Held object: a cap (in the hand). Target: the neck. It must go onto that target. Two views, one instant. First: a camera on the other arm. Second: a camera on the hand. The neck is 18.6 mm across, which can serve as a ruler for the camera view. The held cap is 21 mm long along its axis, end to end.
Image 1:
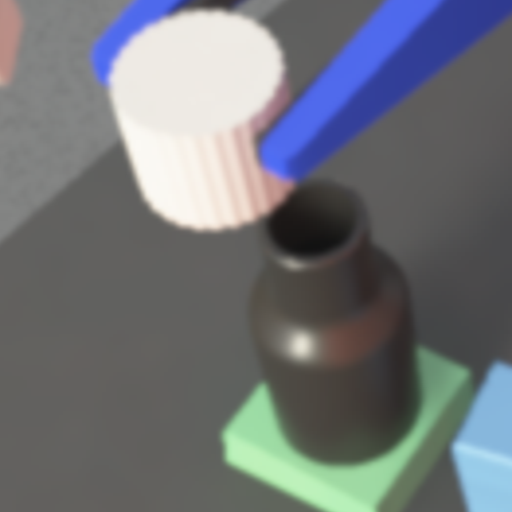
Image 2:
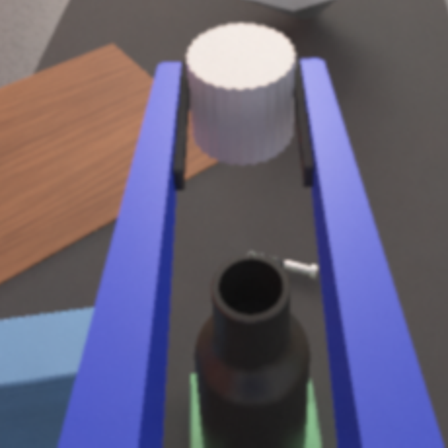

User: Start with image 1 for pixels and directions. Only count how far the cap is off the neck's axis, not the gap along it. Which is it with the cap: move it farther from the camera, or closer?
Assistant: Move it farther from the camera, 11.3 mm.

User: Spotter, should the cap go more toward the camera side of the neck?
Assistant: No

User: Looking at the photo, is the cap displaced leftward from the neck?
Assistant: Yes

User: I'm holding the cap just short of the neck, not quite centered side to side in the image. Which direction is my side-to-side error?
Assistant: Leftward.

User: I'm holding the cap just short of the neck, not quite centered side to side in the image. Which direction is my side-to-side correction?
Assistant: Rightward.
